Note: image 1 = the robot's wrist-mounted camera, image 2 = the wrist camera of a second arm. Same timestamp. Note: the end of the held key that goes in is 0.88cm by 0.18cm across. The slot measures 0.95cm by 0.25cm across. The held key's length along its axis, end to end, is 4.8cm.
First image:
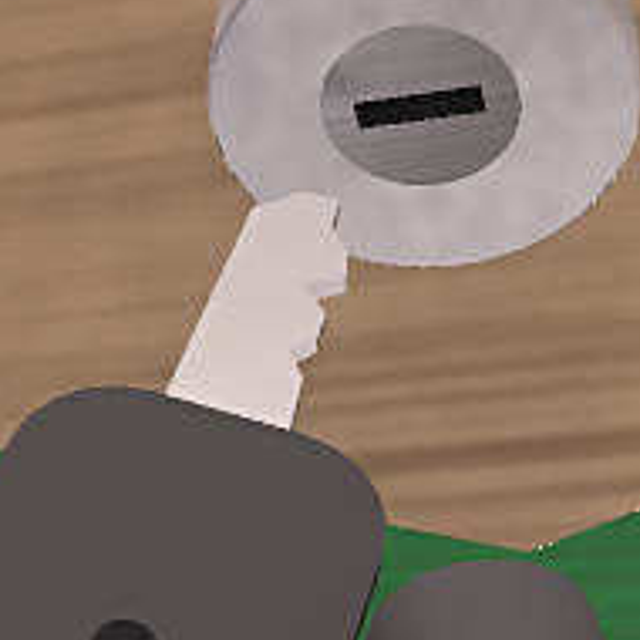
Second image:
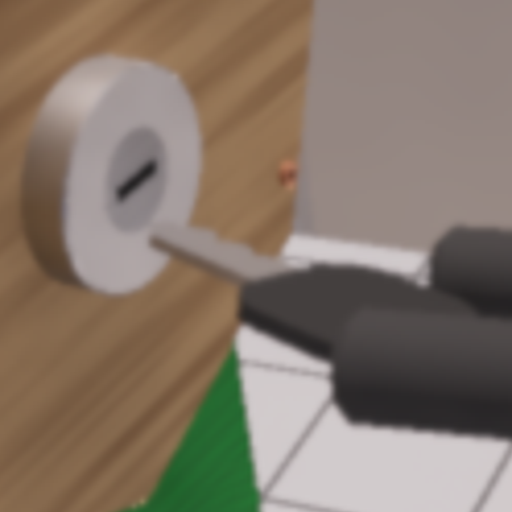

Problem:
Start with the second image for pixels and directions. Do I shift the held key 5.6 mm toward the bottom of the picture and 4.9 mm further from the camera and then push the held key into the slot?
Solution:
Not yet. That move goes the wrong way. Tilt the held key's back end 8.1 degrees toward the top of the picture and 10.3 degrees further from the camera, pivoting on its tip. Roll it 17.3 degrees anticlockwise, as seen from its back end. Move the held key 5.6 mm toward the top of the picture and 4.9 mm further from the camera. Then push it straight in.

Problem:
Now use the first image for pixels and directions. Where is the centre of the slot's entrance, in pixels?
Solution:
(419, 107)

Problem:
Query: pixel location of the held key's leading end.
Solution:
(321, 204)

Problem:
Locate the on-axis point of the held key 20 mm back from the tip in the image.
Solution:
(238, 396)

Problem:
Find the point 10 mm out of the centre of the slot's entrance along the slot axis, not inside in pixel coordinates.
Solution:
(416, 189)

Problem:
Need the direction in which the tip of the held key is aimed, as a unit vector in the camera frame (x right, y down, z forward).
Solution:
[0.39, -0.62, 0.68]

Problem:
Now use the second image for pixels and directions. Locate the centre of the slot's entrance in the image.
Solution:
(136, 180)

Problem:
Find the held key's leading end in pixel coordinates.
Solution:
(158, 228)

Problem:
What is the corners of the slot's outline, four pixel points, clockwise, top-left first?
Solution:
(115, 189), (154, 155), (157, 171), (118, 205)

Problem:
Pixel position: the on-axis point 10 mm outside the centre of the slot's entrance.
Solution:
(198, 193)

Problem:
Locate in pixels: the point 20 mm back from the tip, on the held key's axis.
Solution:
(266, 275)

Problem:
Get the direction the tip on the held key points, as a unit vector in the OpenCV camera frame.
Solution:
[-0.70, -0.28, 0.66]

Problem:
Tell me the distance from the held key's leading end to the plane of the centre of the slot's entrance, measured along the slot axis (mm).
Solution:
8.2

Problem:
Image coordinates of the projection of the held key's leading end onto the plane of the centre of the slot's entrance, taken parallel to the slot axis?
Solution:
(108, 216)

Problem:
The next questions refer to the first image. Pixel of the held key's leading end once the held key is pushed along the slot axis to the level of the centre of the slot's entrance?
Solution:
(328, 137)
